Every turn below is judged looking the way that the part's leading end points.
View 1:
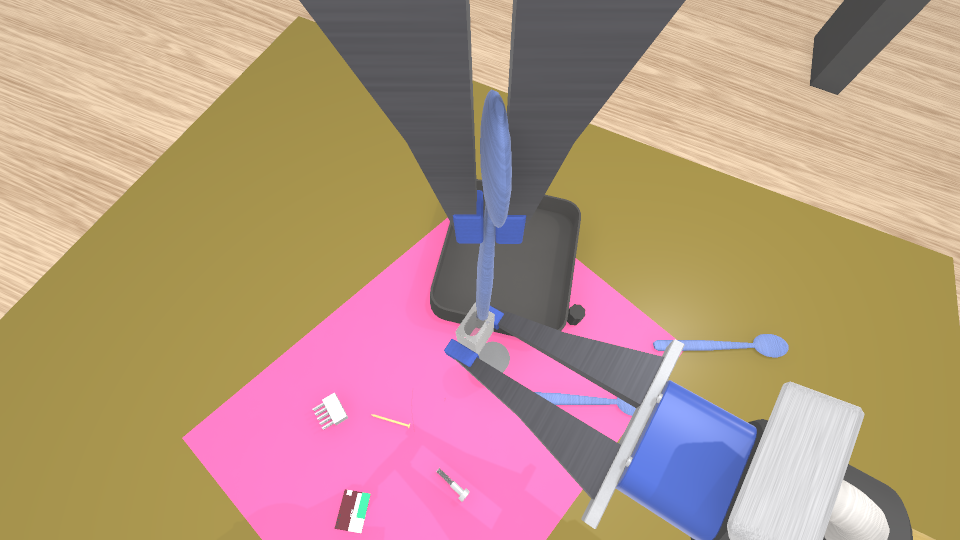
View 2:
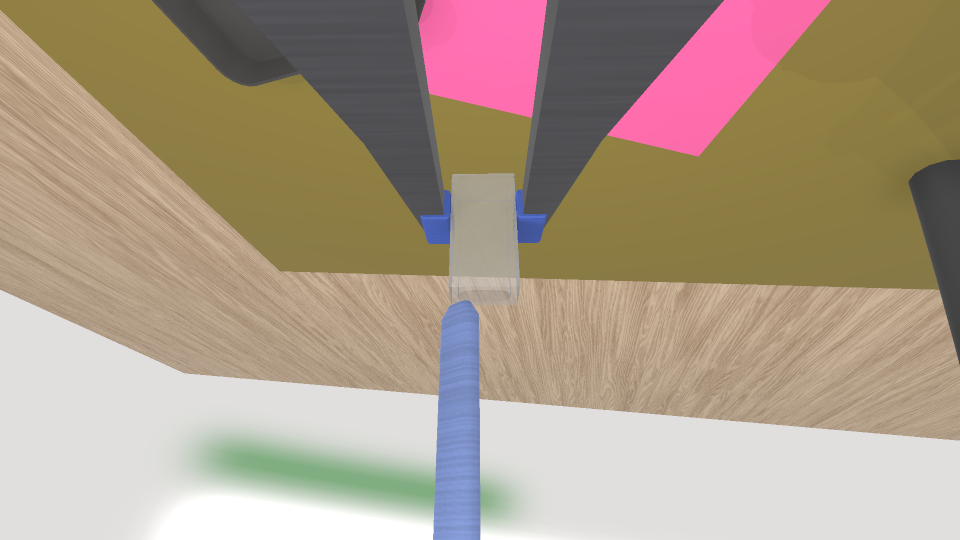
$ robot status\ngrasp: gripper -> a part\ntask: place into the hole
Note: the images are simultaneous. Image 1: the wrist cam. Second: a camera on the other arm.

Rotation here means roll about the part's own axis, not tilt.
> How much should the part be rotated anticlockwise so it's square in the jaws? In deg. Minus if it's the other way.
-9
